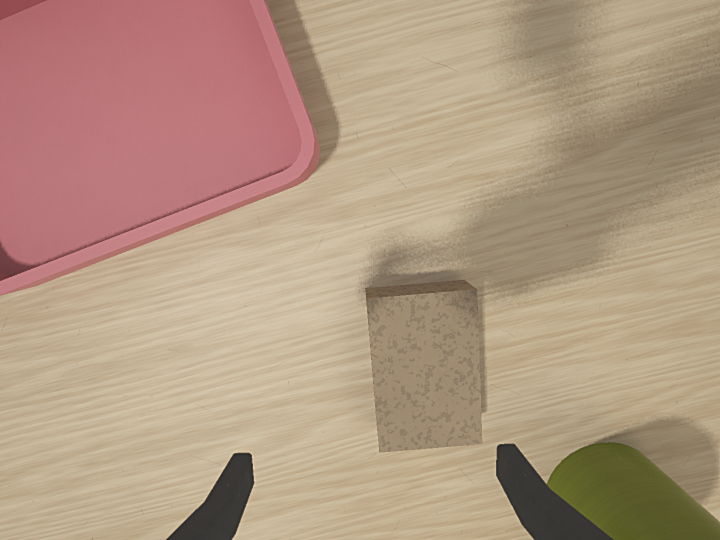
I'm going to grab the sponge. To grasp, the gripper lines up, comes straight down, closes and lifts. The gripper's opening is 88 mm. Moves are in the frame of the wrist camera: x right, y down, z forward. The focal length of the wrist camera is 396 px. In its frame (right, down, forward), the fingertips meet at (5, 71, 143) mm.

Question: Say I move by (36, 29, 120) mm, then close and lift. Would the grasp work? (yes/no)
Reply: yes

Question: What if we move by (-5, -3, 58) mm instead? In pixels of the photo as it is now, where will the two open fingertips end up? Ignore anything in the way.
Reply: (274, 406) and (447, 400)

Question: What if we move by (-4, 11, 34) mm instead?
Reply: (263, 455) and (460, 449)
